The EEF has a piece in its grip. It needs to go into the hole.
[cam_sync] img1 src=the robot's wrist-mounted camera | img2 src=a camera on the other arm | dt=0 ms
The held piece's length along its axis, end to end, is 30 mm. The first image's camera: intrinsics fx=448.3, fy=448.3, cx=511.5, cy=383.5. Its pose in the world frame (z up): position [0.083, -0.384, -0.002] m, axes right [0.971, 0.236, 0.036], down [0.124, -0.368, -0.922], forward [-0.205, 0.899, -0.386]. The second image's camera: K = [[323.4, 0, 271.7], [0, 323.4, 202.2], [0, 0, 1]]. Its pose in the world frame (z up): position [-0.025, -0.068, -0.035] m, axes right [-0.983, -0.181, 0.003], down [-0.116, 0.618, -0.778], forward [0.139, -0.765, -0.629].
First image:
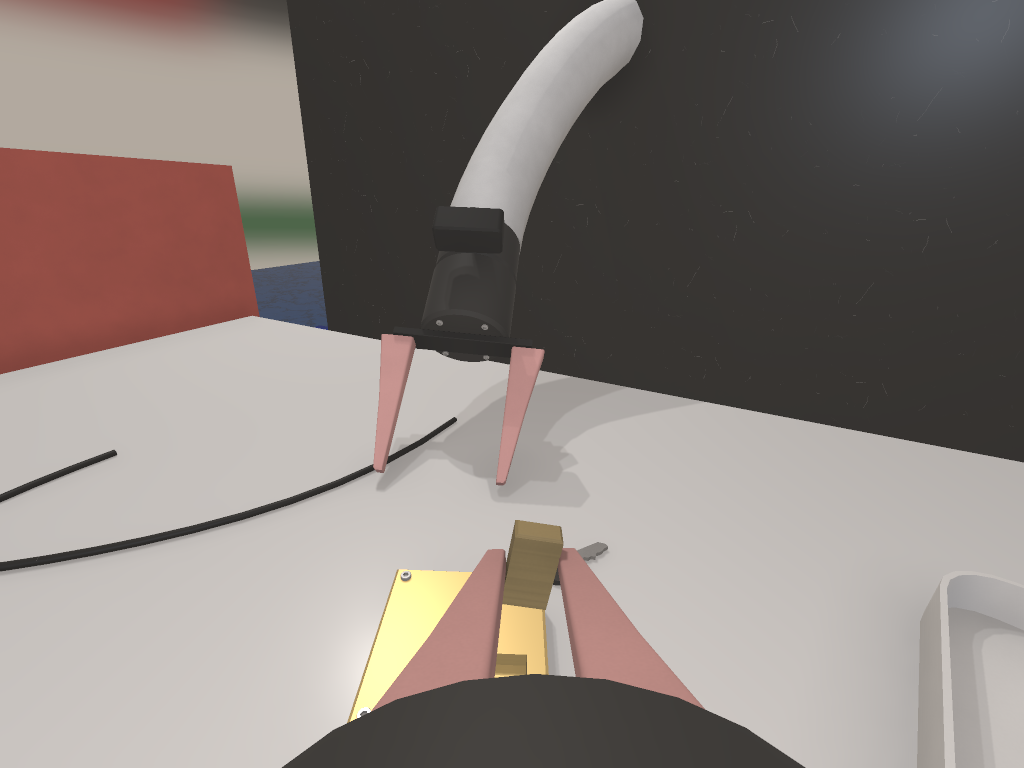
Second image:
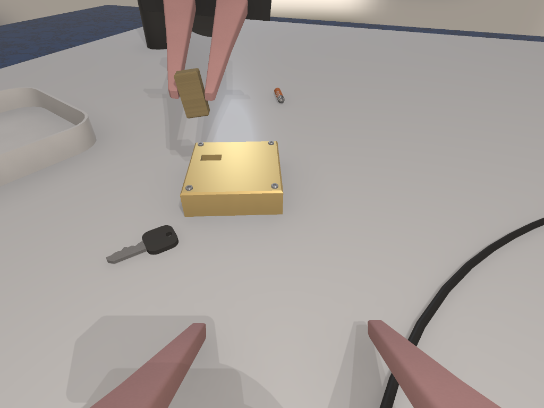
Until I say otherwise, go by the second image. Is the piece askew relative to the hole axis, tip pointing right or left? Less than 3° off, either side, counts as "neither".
Right
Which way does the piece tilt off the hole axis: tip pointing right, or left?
Right
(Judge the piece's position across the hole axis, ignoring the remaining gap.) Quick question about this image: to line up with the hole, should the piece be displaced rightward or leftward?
It should be displaced rightward.
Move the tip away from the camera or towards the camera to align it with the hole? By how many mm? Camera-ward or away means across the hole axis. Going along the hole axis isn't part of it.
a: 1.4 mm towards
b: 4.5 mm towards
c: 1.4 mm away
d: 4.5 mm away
a
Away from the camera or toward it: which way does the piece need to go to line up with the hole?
toward
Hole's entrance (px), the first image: [506, 664]
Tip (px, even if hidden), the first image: [522, 599]
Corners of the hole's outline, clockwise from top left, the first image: [485, 653], [526, 654], [527, 676], [484, 674]
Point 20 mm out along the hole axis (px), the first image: [507, 626]
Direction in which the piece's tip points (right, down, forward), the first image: [-0.17, 0.91, 0.37]
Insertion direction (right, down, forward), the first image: [-0.04, 0.92, 0.39]
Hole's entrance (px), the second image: [211, 157]
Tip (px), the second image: [198, 115]
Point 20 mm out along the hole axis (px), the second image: [208, 133]
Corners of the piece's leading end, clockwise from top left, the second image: [190, 114], [208, 111], [207, 115], [188, 118]
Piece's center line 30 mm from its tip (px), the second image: [186, 71]
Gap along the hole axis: 34.3 mm
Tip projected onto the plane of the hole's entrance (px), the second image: [205, 157]
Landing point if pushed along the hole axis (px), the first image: [518, 666]
